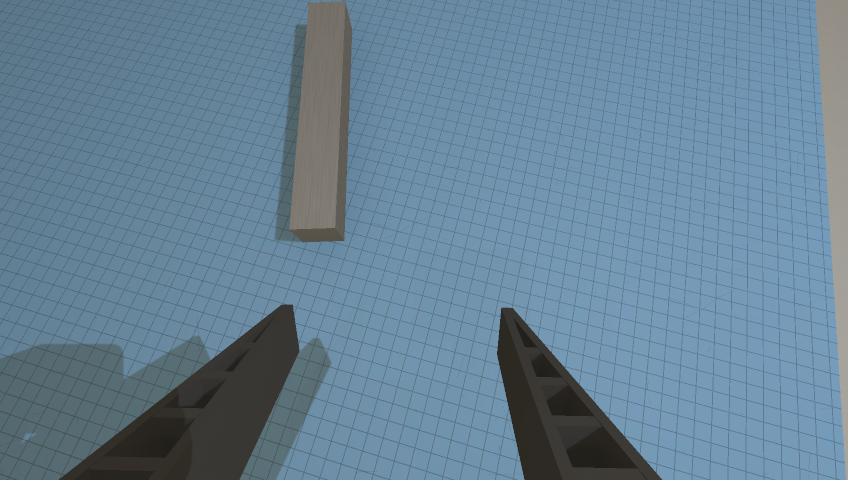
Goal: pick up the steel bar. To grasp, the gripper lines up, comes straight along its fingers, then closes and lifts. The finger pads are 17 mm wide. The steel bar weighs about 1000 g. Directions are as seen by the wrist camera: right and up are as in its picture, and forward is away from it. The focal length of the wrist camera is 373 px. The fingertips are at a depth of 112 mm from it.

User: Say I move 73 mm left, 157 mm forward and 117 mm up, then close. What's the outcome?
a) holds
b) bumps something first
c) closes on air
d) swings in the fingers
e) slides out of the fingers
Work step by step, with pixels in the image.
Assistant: Open fingertips: [269, 115] and [353, 115]
Their height above the table: 12 mm
Way in: clear.
The fingers overlap it by 25 mm from their tips.
Width at the pads: 28 mm
Once gripped, the pads press on it head-on.
Weight: about 1000 g
Center of mass: [325, 114]
The pads can hold that.
Answer: a

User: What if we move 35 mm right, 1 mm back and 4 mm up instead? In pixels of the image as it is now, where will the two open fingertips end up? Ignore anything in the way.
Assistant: [410, 316] and [615, 319]
